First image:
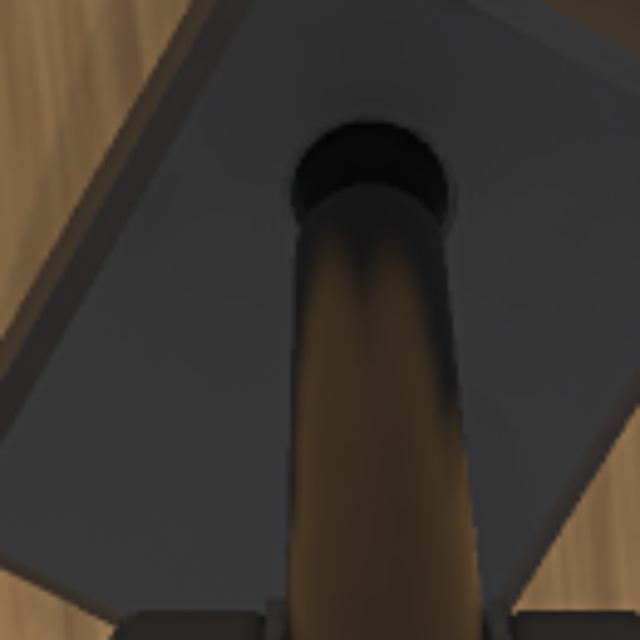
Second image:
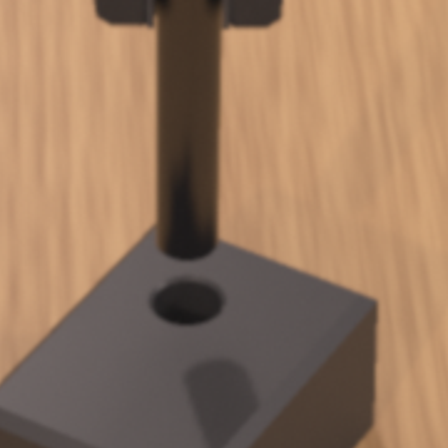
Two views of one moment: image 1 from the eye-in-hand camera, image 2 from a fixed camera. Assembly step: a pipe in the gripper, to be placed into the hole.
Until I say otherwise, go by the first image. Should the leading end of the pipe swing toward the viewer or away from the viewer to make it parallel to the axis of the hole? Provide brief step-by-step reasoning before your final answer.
If it were straight, the pipe would be seen about 18° from end-on
It's seen about 22° from end-on
Its tail end leans 22 - 18 = 4° away from the viewer, so its leading end points toward the viewer
=> Away

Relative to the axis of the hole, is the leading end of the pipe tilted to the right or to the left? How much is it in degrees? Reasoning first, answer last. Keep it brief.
Leading end at x=369, y=255
30 mm back along its center line: x=381, y=542
If it were straight, that would be at x=365, y=492
The difference has a component of 16.5 px to the right
At about 25.28 px/mm, that's 16.5 / 25.28 = 0.7 mm
Its tail end leans asin(0.7 / 30) = 1° that way, so its leading end points to the left
=> 1° left
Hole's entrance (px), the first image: x=369, y=198
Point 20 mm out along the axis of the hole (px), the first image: x=367, y=326
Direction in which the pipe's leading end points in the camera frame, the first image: [-0.02, -0.29, 0.96]
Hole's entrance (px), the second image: x=187, y=300
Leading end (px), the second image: x=186, y=239
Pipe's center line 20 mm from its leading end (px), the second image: x=188, y=111
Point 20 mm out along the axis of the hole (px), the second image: x=185, y=168
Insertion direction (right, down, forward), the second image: [0.00, 0.74, 0.67]
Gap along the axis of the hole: 9.4 mm
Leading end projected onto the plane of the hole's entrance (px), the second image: x=187, y=300
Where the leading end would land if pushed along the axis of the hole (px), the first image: x=370, y=199
